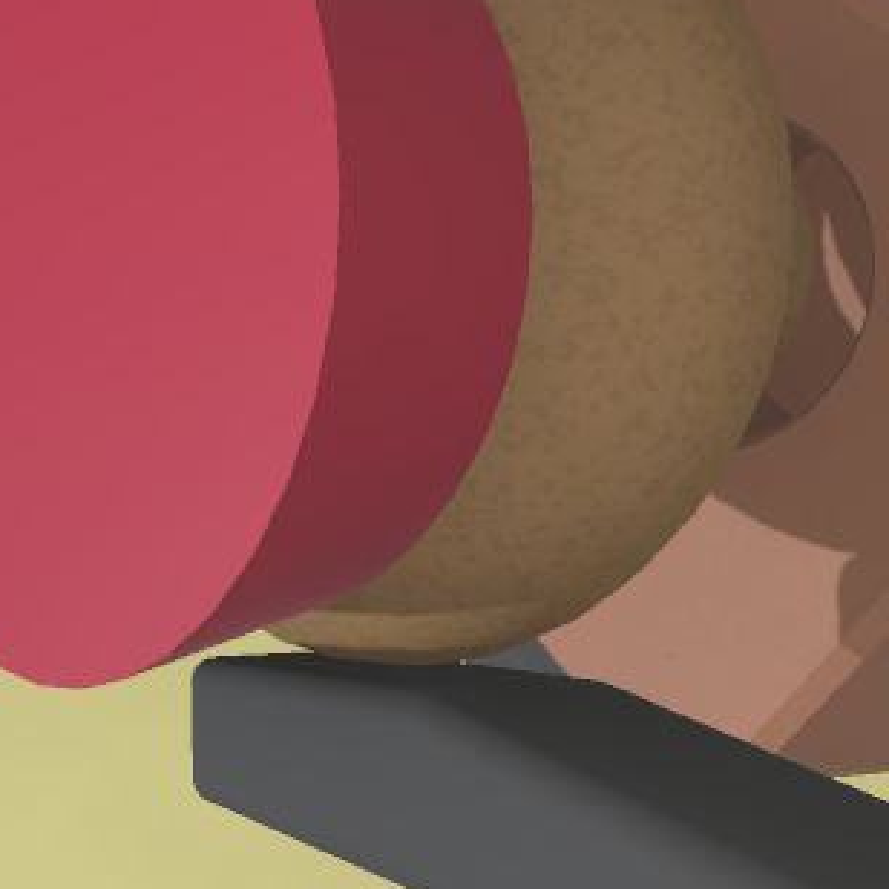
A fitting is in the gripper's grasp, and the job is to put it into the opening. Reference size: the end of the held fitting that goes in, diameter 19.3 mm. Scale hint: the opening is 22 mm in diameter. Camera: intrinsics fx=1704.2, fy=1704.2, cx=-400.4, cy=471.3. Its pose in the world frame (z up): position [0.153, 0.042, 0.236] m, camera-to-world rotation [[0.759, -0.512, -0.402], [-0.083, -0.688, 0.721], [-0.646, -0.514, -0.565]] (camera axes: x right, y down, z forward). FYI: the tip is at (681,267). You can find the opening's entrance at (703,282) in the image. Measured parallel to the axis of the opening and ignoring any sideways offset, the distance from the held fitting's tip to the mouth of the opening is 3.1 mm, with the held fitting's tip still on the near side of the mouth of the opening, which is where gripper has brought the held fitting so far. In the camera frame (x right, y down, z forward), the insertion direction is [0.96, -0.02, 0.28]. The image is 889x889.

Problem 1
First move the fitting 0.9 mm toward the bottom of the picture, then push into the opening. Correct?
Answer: Yes. It's already straight, so go ahead.

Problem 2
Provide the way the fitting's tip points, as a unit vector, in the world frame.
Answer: [0.62, 0.14, -0.77]

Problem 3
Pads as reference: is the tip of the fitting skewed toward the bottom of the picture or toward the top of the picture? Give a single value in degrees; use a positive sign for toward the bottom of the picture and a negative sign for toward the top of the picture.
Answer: 0

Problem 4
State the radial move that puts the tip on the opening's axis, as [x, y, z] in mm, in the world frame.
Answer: [-1.0, 0.2, -0.8]

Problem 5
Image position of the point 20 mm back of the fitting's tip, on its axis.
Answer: (436,262)

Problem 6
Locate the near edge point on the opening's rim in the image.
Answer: (862,285)

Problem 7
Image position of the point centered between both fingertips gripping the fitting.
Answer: (277,269)

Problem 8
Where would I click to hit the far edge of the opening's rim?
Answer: (570,279)

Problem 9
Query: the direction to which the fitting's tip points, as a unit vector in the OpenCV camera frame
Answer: [0.96, -0.02, 0.28]

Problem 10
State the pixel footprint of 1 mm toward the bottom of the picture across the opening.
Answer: 14.9

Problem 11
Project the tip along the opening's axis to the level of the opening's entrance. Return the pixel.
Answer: (717,268)

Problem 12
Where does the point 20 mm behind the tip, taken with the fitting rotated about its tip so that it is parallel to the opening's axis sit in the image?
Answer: (436,262)

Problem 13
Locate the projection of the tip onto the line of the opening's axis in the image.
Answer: (668,281)
